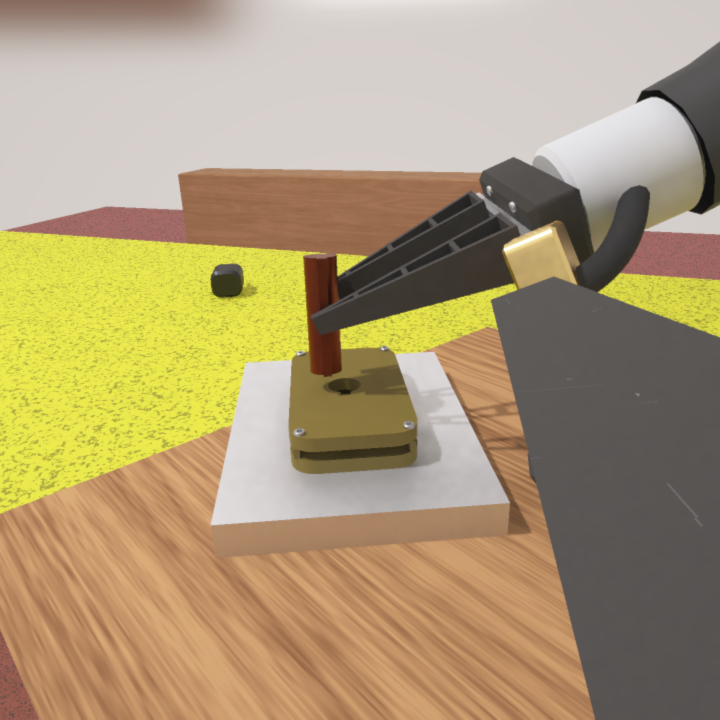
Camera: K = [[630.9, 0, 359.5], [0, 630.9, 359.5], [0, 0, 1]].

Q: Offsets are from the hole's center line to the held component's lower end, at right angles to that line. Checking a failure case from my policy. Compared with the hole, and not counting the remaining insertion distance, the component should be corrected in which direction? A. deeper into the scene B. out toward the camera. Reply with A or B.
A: A

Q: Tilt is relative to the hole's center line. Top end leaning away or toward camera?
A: away

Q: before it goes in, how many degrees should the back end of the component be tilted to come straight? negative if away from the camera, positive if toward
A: +6.2°

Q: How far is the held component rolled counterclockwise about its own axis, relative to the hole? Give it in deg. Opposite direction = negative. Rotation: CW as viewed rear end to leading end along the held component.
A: 3.5

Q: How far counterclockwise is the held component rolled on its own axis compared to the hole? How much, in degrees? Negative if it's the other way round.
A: 3.5

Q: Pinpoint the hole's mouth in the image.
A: (344, 384)

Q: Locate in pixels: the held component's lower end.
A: (326, 370)

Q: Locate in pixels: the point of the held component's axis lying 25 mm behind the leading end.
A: (323, 325)

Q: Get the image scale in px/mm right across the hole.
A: 1.8

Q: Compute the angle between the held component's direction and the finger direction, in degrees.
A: 68.2

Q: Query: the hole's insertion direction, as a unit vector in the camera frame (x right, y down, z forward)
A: [0.03, 0.92, 0.39]

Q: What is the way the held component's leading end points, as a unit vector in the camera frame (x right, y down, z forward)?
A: [0.04, 0.96, 0.29]

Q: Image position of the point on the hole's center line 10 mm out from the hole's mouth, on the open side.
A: (343, 368)

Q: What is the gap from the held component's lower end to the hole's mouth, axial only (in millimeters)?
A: 10.7

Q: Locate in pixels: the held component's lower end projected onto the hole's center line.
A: (343, 367)

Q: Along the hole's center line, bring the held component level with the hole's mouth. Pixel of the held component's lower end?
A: (327, 387)
